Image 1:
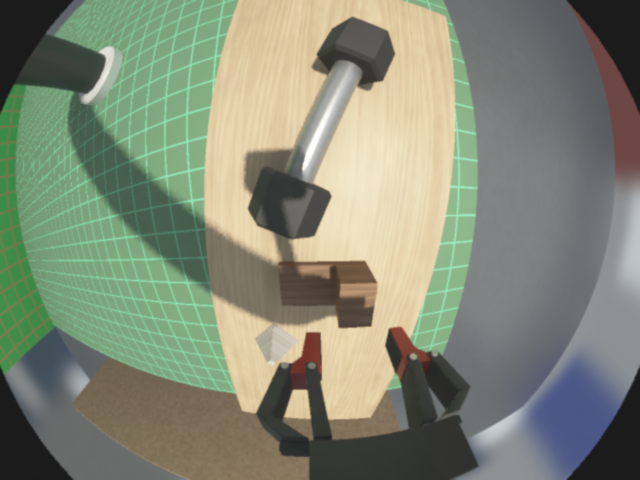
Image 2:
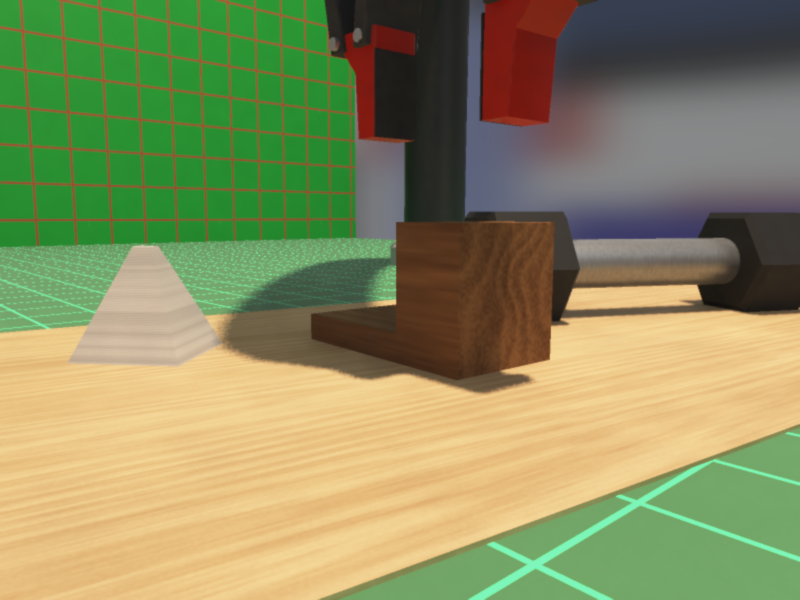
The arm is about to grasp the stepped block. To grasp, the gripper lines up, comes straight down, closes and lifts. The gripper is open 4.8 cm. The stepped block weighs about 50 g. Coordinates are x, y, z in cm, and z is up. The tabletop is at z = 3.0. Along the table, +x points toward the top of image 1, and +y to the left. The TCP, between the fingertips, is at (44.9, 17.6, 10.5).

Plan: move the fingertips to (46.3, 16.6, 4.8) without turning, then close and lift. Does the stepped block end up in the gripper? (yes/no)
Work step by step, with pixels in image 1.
Open fingertips: (330, 286) and (381, 284)
Their height above the table: 1.8 cm
Way in: clear.
The fingers overlap it by 2.9 cm from their tips.
Width at the pads: 2.8 cm
Once gripped, the pads press on it head-on.
Weight: about 50 g
Center of mass: (339, 290), 1.2 cm horizontally from the middle of where it's gripped
The pads can hold that.
Answer: yes

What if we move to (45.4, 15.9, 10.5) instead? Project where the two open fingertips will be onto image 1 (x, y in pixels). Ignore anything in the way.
(344, 336) and (408, 330)

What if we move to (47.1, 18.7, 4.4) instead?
(307, 276) and (359, 275)

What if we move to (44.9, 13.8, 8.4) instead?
(366, 321) and (420, 315)

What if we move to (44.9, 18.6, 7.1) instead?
(307, 313) and (364, 311)

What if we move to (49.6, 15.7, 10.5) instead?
(351, 284) and (422, 280)

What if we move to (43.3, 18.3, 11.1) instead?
(311, 362) and (376, 358)

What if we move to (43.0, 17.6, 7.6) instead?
(320, 334) and (374, 331)
